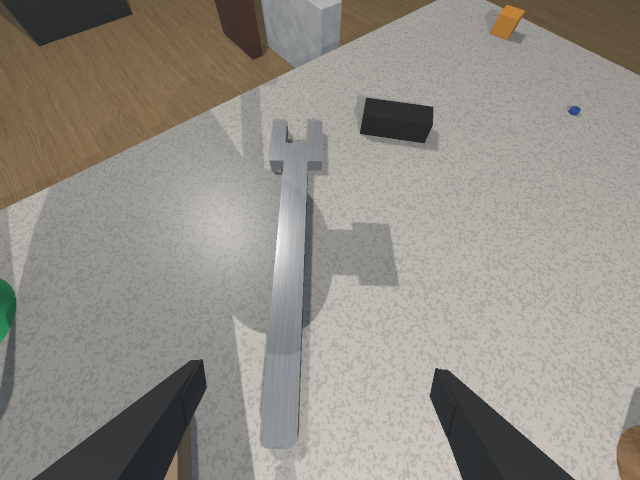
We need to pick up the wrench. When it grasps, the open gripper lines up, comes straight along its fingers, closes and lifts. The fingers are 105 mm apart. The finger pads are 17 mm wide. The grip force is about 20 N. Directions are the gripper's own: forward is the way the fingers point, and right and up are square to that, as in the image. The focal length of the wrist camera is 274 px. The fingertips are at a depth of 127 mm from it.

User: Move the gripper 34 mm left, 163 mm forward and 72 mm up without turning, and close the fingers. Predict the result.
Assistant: It swings in the fingers, since they grip too far from its center of mass.
